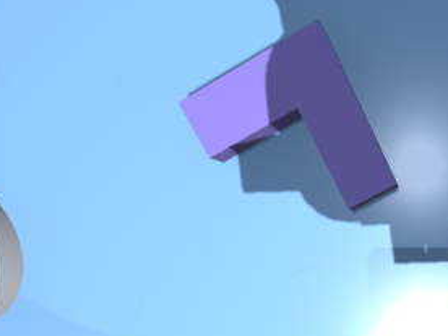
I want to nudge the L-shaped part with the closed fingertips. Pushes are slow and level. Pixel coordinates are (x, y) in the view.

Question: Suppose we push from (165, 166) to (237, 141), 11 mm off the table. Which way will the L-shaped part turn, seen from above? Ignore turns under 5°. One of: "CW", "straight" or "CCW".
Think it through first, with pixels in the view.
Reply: In the view, it goes mostly right.
The center of mass is at (301, 117).
The push's line passes through the center of mass.
Pushing right, through the center of mass, slides it with almost no turn.
Answer: straight
